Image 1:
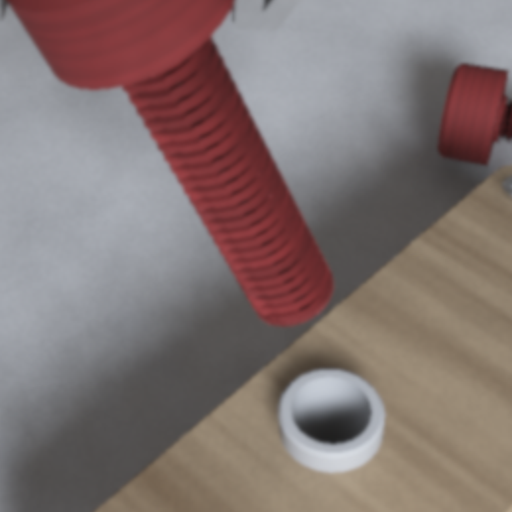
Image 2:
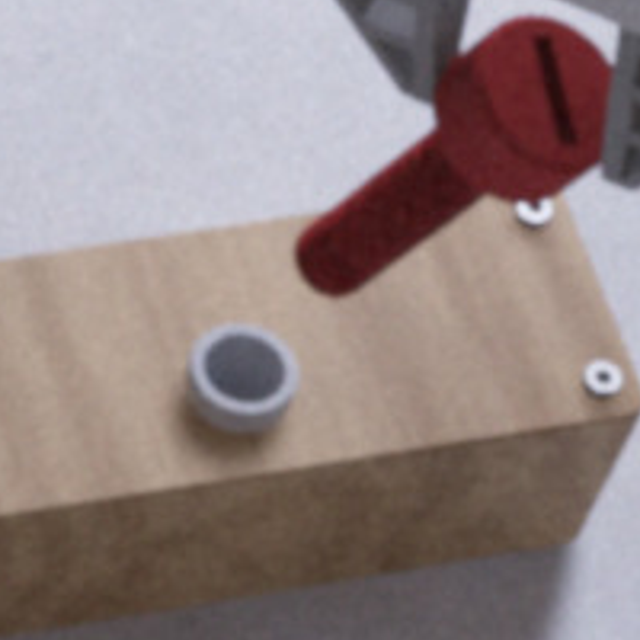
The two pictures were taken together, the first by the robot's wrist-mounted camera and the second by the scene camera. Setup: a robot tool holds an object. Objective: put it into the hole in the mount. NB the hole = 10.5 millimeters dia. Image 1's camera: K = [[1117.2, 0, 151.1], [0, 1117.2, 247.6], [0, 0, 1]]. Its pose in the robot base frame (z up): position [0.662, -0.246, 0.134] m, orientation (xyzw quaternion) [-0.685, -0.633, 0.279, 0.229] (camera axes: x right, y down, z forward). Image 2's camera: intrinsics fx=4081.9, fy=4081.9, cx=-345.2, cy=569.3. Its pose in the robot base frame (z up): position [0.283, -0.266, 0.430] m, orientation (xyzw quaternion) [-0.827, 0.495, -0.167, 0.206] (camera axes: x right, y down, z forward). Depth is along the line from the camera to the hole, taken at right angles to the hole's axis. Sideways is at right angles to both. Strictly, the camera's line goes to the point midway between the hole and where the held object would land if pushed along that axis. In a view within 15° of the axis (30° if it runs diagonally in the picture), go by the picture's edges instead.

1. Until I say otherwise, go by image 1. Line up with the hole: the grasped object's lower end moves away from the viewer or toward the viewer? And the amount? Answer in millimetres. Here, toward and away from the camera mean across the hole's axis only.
away, 2 mm
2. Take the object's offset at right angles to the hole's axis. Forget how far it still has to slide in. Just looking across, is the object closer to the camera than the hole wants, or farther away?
closer
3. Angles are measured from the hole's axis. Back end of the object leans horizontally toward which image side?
Left
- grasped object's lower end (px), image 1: [294, 293]
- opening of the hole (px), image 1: [331, 410]
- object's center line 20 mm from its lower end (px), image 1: [228, 174]
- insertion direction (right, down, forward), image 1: [0.09, 0.67, 0.74]
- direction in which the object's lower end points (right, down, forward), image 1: [0.42, 0.64, 0.65]
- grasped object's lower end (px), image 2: [327, 262]
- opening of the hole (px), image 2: [244, 368]
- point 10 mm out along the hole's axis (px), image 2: [260, 323]
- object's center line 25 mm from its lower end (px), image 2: [434, 181]
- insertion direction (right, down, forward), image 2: [-0.07, 0.51, 0.86]
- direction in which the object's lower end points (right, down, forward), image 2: [-0.34, 0.30, 0.89]
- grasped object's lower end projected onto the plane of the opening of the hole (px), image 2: [283, 380]
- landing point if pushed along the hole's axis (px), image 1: [293, 419]
